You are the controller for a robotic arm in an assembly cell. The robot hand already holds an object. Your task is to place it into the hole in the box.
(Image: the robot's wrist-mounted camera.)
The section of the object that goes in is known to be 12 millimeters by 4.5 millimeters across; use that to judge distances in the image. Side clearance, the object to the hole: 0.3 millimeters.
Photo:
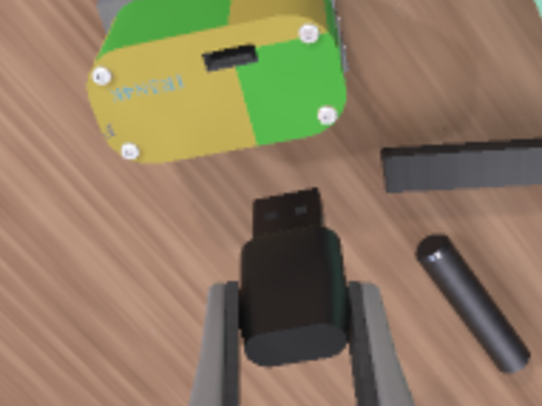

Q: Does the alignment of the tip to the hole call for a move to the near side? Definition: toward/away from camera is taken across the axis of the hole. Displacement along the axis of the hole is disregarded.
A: Yes

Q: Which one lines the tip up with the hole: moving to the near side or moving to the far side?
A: Near side

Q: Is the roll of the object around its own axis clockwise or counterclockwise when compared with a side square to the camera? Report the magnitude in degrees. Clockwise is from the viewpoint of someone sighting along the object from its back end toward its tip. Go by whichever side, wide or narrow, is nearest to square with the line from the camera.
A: Counterclockwise, 11°

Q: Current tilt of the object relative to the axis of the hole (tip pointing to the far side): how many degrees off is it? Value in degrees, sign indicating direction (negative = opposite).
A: -1

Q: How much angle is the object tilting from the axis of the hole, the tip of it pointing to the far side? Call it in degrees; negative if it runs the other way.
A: -1

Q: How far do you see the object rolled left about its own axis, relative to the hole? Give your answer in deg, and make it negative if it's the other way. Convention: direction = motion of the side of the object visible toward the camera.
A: 1

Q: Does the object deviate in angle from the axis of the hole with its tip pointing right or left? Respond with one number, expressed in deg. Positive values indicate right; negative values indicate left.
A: -1

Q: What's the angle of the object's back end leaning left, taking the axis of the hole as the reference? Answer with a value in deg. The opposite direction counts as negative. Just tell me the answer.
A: -1

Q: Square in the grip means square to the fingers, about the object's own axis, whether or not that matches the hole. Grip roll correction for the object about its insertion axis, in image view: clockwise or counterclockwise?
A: clockwise

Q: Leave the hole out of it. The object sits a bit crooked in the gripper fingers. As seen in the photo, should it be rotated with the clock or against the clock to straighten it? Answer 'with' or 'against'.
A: with
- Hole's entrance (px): (230,57)
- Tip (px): (288,202)
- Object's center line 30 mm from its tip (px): (294,331)
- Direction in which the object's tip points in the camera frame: [0.04, -0.50, 0.87]
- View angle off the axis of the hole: 27°
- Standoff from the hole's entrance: 46.5 mm
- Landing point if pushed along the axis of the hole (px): (286,78)
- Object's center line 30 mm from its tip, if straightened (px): (289,328)
